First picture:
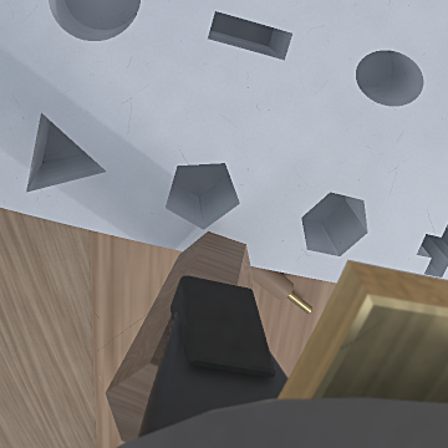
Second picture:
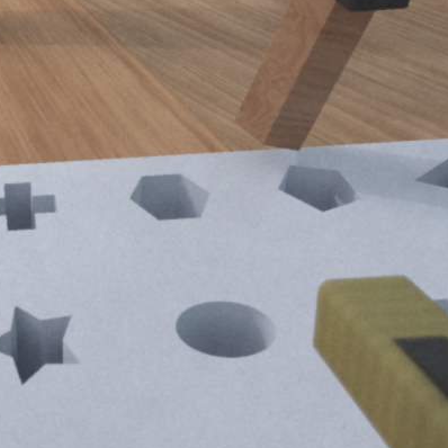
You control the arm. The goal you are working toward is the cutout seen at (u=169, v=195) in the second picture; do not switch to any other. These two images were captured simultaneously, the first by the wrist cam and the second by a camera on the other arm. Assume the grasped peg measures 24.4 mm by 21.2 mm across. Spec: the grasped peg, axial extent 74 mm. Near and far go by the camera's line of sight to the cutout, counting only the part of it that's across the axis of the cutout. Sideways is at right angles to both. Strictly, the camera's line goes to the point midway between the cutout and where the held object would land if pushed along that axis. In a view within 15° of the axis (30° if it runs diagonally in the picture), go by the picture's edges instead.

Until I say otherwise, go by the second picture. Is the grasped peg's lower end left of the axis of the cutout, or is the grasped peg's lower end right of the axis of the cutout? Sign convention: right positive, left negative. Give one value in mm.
+27
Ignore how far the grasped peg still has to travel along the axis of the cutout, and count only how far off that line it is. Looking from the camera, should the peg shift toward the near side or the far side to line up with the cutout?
Near side
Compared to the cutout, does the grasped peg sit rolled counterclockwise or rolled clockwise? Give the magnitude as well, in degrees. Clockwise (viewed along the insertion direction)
Clockwise, 0.9°
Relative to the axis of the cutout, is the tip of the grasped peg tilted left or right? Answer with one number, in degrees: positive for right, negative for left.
-14.9
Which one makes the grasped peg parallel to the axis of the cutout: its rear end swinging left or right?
Left
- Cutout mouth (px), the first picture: (335, 225)
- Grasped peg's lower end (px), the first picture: (216, 267)
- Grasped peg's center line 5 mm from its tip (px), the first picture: (214, 274)
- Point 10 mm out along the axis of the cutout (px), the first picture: (344, 239)
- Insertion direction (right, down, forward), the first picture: [0.00, -0.33, 0.94]
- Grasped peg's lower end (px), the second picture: (269, 127)
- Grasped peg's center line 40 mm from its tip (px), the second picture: (323, 19)
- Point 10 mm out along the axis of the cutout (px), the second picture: (172, 168)
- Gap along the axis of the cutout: 10 mm
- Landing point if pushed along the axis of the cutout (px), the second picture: (264, 154)
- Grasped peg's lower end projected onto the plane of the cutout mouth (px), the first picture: (213, 251)
